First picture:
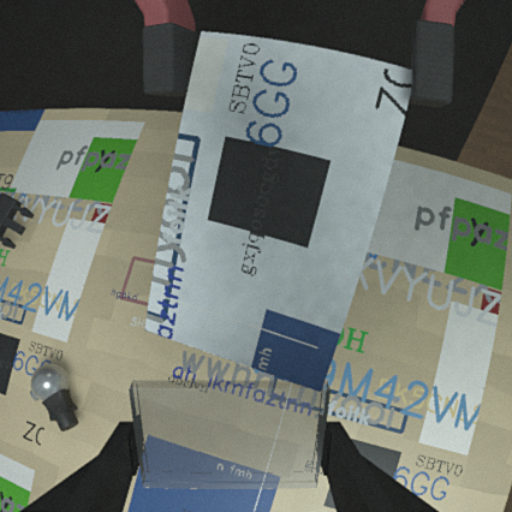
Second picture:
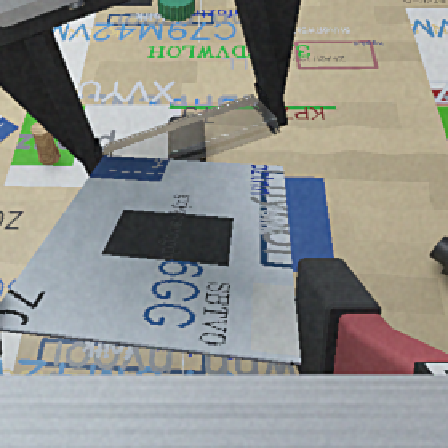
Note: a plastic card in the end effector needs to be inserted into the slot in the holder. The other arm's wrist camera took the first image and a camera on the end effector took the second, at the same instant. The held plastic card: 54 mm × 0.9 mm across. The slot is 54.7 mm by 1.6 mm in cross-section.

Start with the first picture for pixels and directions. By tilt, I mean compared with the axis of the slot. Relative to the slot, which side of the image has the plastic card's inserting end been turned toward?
Left
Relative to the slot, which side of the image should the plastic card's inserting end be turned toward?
Right
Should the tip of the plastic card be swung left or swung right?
It should be swung right.
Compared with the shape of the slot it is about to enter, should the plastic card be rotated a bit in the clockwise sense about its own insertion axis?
No
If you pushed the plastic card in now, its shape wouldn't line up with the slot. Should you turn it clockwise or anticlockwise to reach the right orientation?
Turn it anticlockwise.
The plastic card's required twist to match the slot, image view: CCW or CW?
CCW
